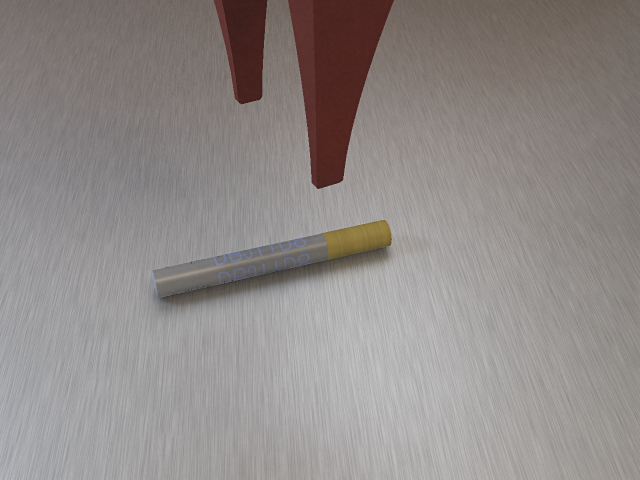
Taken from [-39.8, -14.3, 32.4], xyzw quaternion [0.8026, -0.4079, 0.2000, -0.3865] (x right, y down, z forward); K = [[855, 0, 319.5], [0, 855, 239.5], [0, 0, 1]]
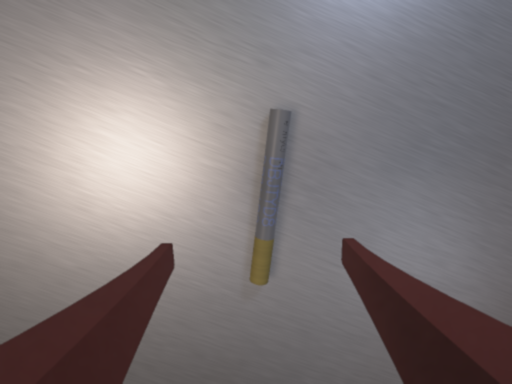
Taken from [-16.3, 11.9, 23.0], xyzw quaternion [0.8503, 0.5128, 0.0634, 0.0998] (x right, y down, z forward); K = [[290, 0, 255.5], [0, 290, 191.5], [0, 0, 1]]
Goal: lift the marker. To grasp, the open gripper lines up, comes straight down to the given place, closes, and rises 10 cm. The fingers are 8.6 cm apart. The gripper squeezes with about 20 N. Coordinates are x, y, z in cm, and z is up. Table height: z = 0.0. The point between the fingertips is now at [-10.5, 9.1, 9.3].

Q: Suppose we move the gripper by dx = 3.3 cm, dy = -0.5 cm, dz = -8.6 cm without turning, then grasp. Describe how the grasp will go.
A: It's held firmly, and lifts cleanly.

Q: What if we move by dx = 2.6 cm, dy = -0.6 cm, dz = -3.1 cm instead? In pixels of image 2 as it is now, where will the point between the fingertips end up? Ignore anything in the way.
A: [267, 267]

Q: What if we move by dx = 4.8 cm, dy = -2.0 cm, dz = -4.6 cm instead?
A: [262, 290]
